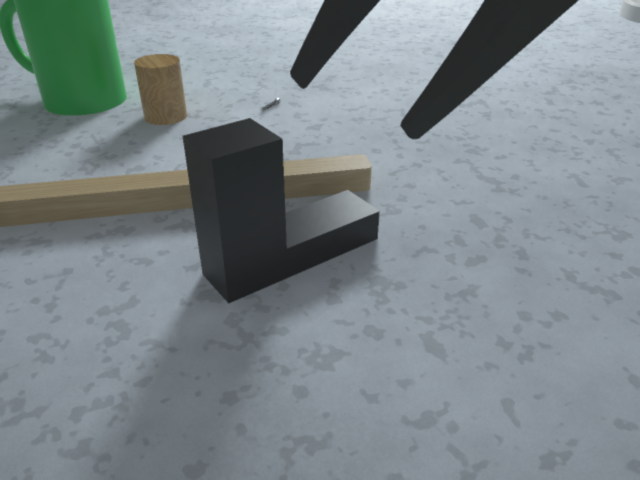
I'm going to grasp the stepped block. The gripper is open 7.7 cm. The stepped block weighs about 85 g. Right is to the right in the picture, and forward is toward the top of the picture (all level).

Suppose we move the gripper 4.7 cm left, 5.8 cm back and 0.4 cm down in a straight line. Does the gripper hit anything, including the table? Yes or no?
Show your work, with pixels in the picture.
Path of the gripper's tip: (346, 105) to (233, 169)
Height above the table: 7.2 cm to 6.8 cm
Nothing is in the way.
Answer: No
